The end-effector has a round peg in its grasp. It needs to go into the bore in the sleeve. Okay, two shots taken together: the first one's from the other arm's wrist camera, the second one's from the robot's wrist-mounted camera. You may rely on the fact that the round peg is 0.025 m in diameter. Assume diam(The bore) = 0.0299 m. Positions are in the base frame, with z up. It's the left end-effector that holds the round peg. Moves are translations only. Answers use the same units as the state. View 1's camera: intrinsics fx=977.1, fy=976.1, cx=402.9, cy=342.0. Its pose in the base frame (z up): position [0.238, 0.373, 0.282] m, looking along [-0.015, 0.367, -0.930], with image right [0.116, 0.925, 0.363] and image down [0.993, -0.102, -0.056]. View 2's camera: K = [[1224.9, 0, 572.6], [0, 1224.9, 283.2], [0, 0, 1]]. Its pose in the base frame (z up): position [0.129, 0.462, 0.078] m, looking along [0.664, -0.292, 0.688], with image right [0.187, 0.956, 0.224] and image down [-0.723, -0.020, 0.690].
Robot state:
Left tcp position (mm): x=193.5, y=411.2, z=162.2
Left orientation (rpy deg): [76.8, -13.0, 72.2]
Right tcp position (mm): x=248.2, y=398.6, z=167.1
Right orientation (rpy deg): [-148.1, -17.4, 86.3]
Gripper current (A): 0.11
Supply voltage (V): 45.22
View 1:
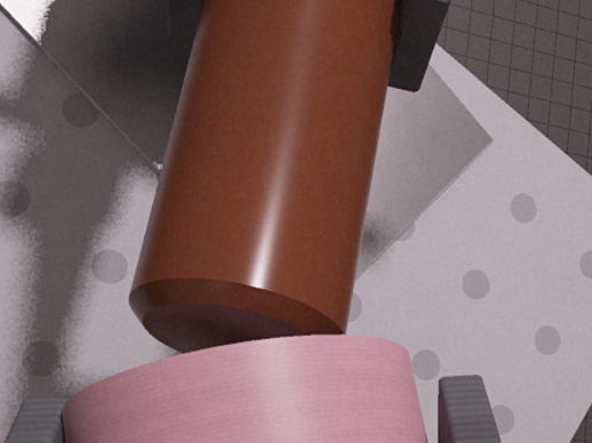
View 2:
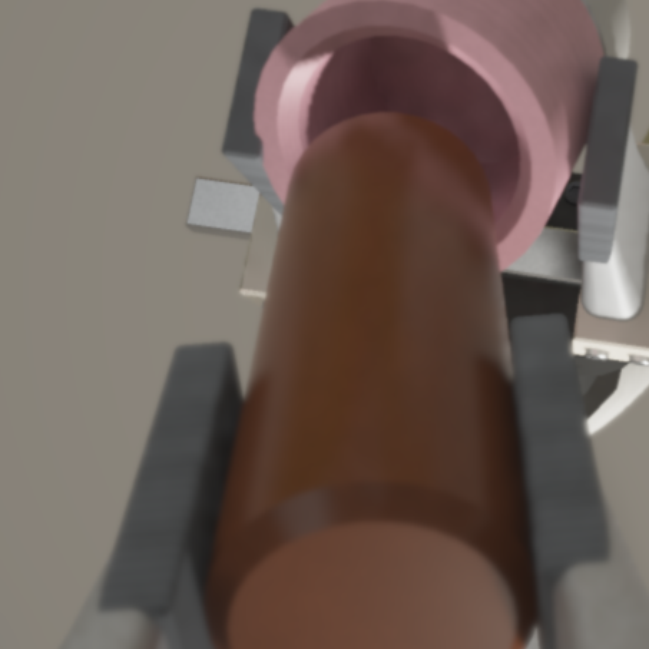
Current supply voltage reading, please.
45.22 V
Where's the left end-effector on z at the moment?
162.2
